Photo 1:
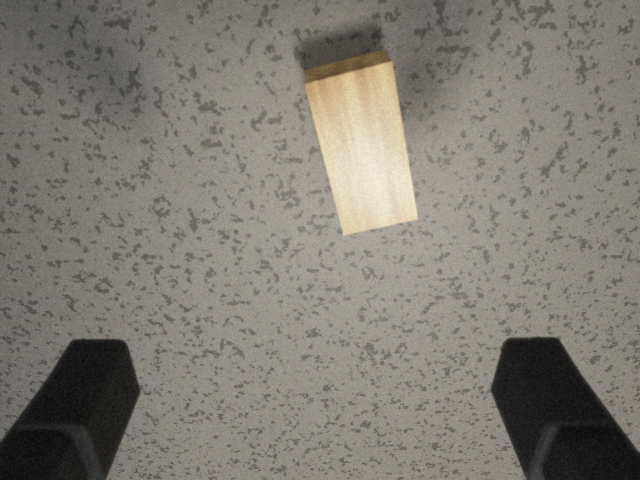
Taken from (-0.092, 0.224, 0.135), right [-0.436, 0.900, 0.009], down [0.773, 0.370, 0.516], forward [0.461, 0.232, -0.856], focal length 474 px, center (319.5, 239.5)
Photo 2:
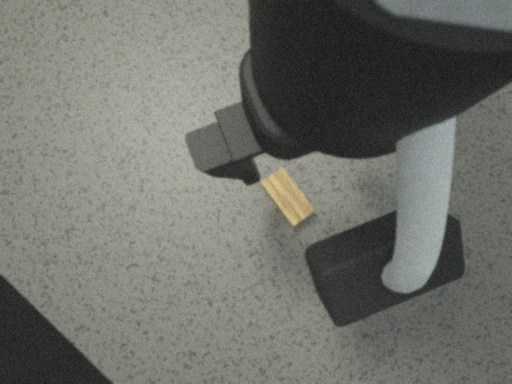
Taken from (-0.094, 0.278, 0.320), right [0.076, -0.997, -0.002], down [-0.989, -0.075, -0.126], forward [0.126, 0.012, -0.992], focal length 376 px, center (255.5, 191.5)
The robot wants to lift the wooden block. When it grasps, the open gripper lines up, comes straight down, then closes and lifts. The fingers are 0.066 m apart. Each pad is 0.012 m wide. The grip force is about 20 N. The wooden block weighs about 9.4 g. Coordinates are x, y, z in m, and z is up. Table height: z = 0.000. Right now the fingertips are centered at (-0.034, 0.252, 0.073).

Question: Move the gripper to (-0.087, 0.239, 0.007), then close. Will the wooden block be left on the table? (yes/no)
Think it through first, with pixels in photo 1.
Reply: Open fingertips: (225, 8) and (495, 8)
Their height above the table: 0.007 m
Way in: clear.
Between the pads: nothing. They close 0.005 m to the side of it.
Answer: yes

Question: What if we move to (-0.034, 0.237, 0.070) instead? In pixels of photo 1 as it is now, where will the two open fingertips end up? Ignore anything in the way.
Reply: (54, 329) and (419, 328)

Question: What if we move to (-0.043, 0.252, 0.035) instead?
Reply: (195, 227) and (466, 227)

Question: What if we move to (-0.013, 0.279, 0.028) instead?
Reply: (256, 329) and (477, 328)

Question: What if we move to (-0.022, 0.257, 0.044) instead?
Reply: (180, 318) and (444, 317)

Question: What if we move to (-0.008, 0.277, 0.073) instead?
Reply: (219, 479) and (517, 477)

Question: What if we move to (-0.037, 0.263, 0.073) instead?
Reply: (197, 374) and (553, 372)

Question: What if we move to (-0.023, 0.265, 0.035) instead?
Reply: (217, 304) and (463, 303)
